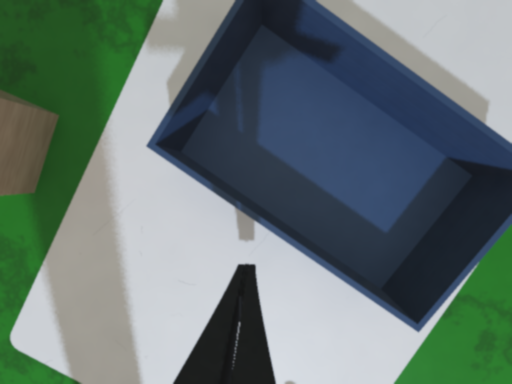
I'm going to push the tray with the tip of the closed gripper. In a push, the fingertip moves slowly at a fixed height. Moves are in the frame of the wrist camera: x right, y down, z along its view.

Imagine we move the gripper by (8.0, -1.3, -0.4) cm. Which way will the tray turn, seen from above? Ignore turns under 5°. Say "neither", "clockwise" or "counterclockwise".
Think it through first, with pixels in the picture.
The push goes from (246, 273) to (358, 257).
In the picture, it goes mostly right.
The center of mass is at (328, 162).
The push's line passes below the center of mass.
Pushing right, below the center of mass, turns it counterclockwise.
Answer: counterclockwise
